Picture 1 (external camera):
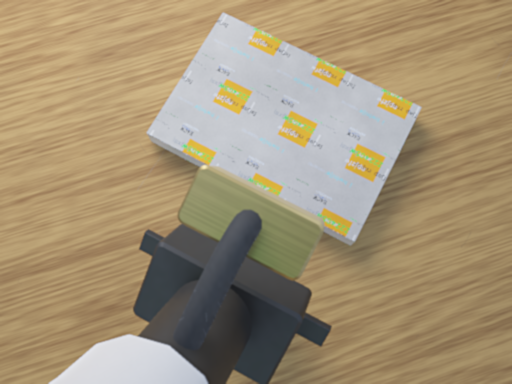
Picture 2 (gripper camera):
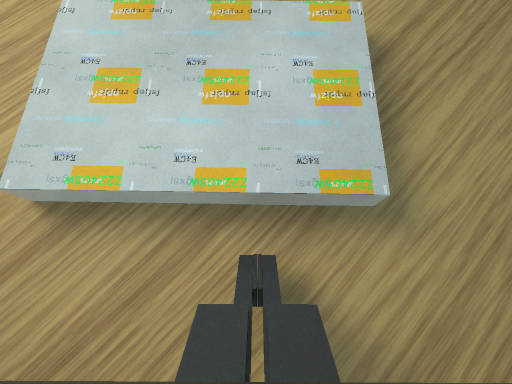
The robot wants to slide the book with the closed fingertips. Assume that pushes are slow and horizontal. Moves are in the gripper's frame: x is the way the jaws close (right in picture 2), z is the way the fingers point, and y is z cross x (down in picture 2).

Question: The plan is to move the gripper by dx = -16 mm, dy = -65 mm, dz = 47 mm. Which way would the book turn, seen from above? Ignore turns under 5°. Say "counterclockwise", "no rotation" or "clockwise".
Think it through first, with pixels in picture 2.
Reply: The push goes from (257, 262) to (228, 113).
In picture 2, it goes mostly up.
The center of mass is at (206, 95).
The push's line passes right of the center of mass.
Pushing up, right of the center of mass, turns it counterclockwise.
Answer: counterclockwise
